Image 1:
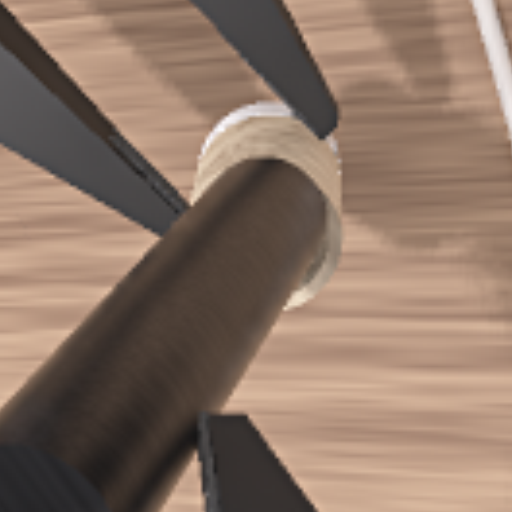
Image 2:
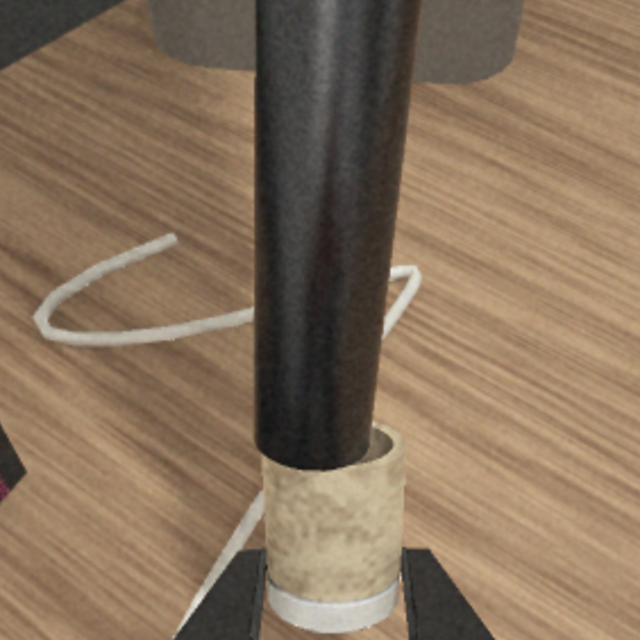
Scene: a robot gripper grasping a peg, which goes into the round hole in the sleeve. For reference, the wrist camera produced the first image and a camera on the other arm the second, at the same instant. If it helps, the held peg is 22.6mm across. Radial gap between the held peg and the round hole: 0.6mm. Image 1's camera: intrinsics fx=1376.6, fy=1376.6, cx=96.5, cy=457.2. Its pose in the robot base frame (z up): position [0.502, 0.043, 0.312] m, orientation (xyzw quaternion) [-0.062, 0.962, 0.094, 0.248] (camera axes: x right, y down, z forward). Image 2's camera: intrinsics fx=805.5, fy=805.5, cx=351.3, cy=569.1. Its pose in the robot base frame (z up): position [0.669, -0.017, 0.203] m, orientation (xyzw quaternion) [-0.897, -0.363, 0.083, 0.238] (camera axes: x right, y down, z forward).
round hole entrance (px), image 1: (262, 242)
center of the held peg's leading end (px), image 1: (265, 218)
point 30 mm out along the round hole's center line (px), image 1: (255, 316)
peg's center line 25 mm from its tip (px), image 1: (230, 264)
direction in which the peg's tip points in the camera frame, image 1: [0.33, -0.44, 0.84]
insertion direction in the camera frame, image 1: [0.14, -0.54, 0.83]
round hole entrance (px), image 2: (333, 442)
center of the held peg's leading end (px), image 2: (311, 437)
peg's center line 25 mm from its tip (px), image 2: (319, 314)
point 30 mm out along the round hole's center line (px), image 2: (333, 285)
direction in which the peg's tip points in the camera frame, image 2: [-0.09, 0.74, 0.67]
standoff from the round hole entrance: 2.5 mm
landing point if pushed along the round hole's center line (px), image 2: (312, 449)
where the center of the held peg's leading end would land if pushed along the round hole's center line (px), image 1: (265, 213)

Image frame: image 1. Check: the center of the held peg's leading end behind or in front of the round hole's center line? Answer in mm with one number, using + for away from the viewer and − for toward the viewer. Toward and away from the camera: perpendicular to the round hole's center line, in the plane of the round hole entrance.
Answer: -5.6

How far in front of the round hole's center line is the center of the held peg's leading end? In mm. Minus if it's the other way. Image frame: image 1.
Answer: 5.6

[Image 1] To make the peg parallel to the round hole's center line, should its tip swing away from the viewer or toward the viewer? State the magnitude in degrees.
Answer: toward, 4°

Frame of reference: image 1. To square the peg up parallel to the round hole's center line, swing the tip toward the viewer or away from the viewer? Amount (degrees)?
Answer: toward, 4°

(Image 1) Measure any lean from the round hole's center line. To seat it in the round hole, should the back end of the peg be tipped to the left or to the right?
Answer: right

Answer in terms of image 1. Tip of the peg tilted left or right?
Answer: Right

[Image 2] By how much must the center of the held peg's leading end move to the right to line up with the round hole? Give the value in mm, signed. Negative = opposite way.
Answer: 4.3
